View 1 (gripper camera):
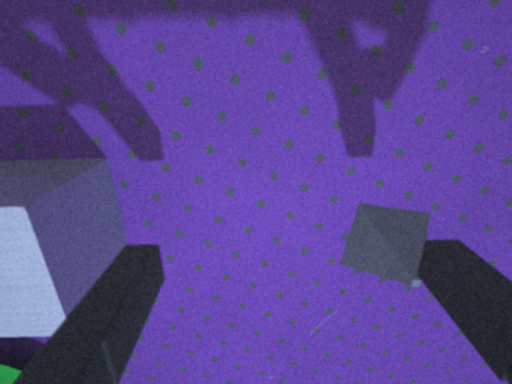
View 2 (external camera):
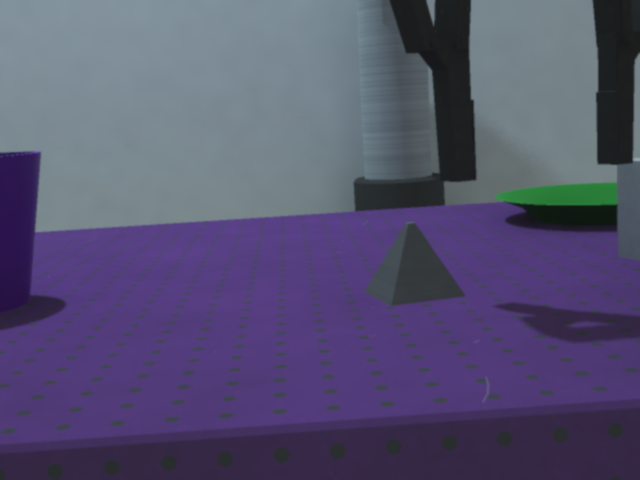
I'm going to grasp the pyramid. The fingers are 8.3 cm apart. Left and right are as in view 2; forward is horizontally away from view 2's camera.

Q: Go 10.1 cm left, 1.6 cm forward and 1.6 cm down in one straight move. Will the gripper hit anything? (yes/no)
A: no
